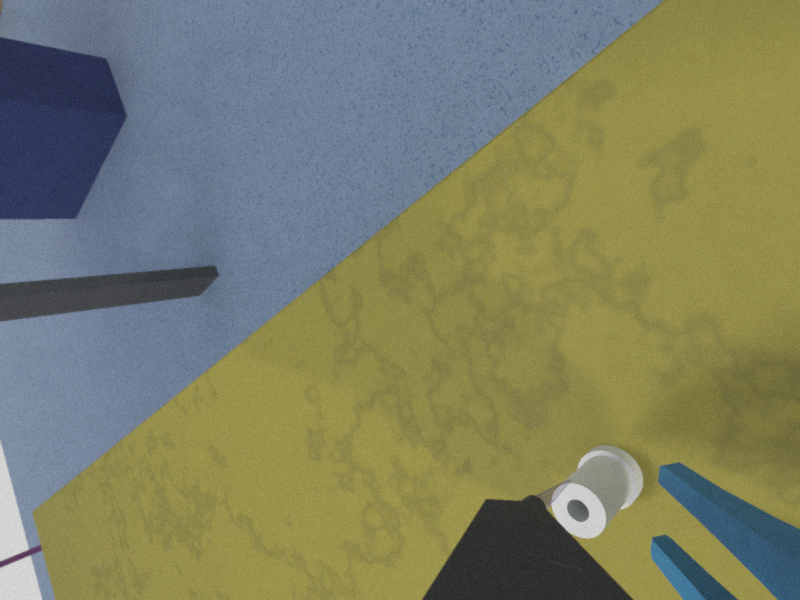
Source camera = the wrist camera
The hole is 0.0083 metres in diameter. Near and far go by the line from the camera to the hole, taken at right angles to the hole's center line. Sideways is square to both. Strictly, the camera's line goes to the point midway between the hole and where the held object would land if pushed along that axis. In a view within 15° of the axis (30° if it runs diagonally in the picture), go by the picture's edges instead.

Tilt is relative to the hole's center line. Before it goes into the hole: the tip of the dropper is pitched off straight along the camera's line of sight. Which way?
Away from the lens
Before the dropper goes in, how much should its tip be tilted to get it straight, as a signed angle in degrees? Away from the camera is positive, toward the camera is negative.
-6.3°
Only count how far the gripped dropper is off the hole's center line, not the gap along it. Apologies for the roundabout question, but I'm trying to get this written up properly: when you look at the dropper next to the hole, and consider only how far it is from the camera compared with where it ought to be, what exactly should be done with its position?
Move it farther from the camera
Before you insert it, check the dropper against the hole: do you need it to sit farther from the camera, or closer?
Farther
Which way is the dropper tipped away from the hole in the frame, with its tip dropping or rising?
dropping
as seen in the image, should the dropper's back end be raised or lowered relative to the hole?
it should be lowered.
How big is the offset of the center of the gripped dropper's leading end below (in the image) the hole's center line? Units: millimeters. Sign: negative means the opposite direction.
-9
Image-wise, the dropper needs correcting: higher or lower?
Lower
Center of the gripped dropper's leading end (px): (569, 480)
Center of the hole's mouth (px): (577, 510)
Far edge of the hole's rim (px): (571, 517)
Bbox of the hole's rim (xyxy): [566, 499, 589, 522]
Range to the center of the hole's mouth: 21.6 cm
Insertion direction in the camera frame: [0.65, -0.13, 0.75]
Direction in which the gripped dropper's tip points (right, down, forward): [0.62, -0.02, 0.78]
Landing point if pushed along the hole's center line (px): (576, 473)
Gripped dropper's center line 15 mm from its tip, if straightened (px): (550, 497)
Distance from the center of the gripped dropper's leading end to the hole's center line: 14 mm
